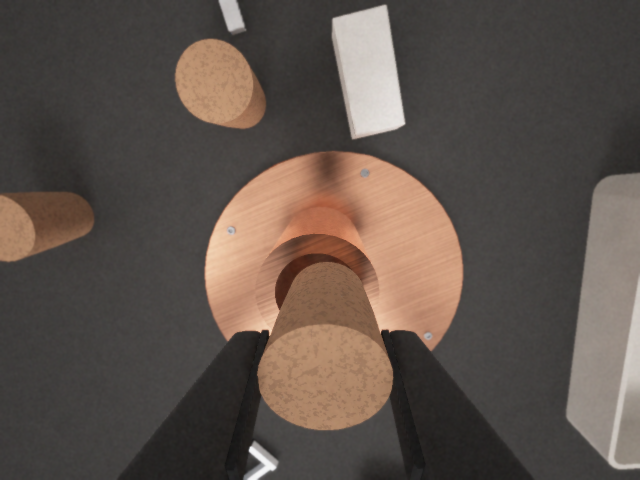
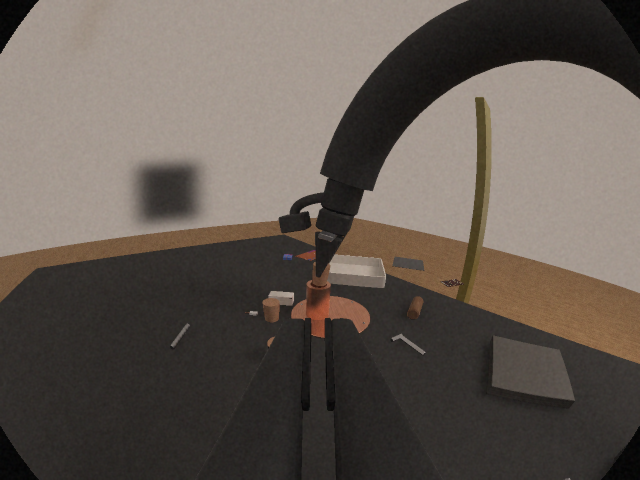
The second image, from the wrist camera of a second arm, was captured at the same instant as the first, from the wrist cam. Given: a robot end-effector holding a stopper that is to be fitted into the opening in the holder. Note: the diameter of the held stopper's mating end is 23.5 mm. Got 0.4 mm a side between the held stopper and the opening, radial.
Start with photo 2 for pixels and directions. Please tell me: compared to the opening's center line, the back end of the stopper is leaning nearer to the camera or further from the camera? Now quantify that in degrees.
Nearer, 2°
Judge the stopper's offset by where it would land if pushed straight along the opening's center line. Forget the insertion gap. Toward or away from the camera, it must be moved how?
Toward the camera
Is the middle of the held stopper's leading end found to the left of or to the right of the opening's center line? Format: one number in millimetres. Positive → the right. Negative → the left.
1
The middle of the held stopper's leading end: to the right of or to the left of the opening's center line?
Right
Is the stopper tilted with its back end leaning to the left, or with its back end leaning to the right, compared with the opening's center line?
Right
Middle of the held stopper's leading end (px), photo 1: [327, 295]
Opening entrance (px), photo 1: [317, 294]
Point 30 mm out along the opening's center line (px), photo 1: [311, 367]
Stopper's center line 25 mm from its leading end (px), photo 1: [325, 364]
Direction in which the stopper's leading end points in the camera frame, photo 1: [0.01, -0.32, 0.95]
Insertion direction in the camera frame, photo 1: [0.00, -0.22, 0.97]
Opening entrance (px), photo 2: [318, 284]
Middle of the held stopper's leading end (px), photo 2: [319, 282]
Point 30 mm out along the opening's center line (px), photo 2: [319, 265]
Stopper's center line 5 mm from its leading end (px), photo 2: [319, 279]
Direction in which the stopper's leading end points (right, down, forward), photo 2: [-0.14, 0.95, 0.27]
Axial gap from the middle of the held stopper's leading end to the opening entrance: 1 mm
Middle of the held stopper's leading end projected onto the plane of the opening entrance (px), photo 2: [319, 283]
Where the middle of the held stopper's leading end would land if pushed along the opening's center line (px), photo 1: [327, 294]
